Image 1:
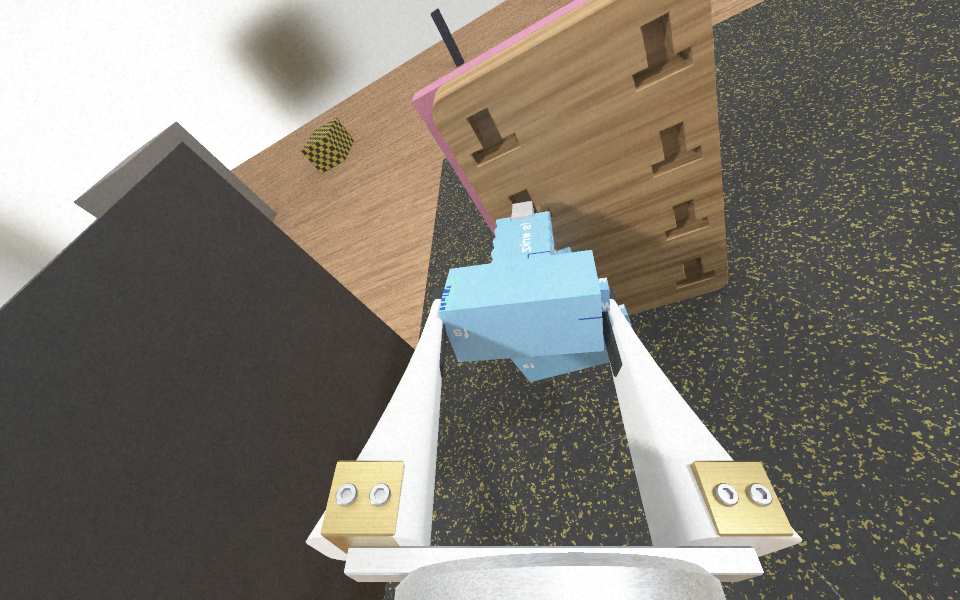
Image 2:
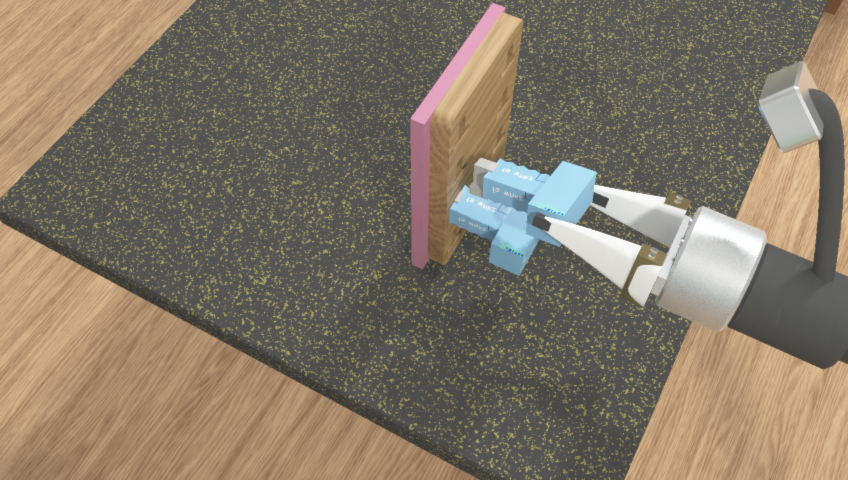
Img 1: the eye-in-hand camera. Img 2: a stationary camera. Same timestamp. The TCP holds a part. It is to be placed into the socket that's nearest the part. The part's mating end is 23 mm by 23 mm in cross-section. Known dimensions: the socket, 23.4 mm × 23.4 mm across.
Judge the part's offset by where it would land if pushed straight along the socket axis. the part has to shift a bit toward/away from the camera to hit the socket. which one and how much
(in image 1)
away, 3.1 mm

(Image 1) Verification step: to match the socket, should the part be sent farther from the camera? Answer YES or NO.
YES

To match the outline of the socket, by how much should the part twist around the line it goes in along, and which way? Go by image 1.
Anticlockwise, 13°.

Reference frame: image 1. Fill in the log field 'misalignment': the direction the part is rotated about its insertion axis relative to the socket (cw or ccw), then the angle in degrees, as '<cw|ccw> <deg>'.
cw 13

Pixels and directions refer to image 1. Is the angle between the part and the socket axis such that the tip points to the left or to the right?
Right

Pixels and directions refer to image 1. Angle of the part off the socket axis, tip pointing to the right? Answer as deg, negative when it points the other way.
5

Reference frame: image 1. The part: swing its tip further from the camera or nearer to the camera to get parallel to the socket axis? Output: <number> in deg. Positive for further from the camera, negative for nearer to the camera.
-9
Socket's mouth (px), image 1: (526, 209)
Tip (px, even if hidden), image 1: (525, 220)
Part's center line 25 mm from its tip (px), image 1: (525, 246)
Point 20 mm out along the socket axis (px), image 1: (529, 232)
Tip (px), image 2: (476, 173)
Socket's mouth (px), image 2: (459, 168)
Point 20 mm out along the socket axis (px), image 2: (483, 178)
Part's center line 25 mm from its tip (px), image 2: (506, 183)
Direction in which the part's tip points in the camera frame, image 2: [-0.85, -0.34, 0.40]
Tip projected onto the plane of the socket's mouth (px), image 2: (459, 165)
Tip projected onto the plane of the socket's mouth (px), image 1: (523, 205)

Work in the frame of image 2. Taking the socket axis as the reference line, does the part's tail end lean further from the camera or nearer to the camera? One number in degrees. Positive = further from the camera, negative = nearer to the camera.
-9
